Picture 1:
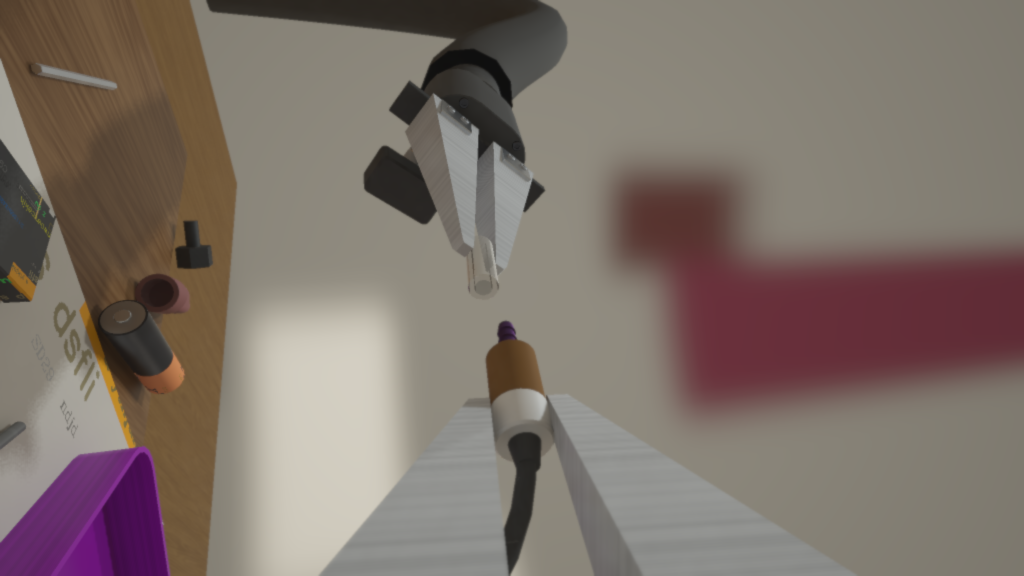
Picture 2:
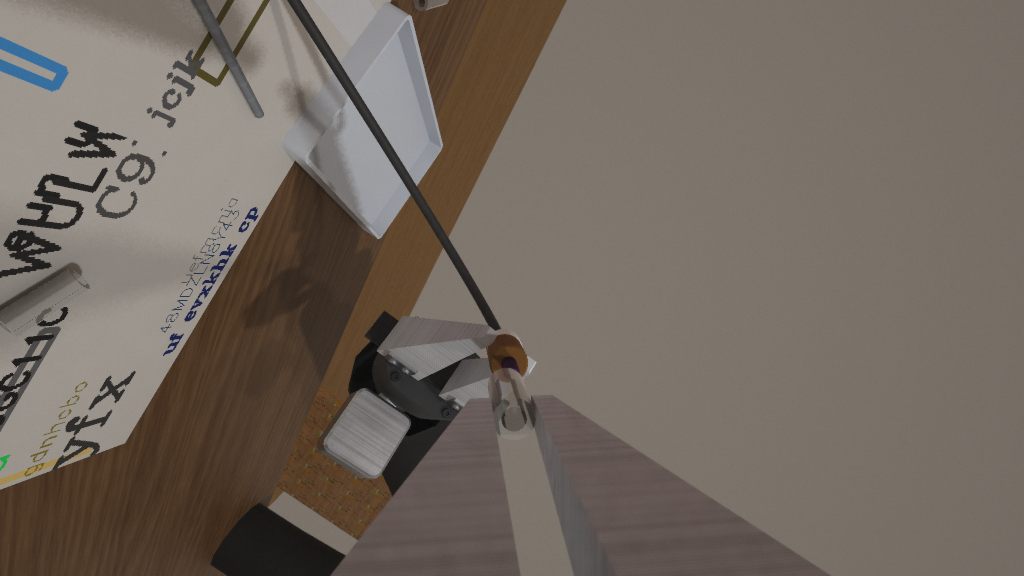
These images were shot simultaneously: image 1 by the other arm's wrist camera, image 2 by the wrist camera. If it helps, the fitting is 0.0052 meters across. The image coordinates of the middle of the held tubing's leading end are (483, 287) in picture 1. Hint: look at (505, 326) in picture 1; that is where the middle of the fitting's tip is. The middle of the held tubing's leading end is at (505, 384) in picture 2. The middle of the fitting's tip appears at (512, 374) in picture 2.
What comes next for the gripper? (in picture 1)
Shift the held tubing 4.7 mm right. Then push it straight on.
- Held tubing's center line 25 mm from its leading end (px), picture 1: (479, 249)
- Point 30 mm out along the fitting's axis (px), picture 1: (496, 271)
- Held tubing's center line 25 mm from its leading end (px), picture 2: (513, 417)
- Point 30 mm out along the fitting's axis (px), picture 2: (522, 406)
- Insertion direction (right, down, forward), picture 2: [-0.08, -0.11, 0.99]
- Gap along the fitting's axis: 20.8 mm
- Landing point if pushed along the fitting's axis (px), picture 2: (500, 365)
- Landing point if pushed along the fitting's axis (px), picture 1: (488, 327)
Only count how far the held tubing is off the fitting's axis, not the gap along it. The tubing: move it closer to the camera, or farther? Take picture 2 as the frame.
Farther
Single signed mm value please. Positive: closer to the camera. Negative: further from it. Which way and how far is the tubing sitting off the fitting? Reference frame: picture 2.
3.9
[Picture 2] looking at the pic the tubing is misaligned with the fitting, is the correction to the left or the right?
to the right
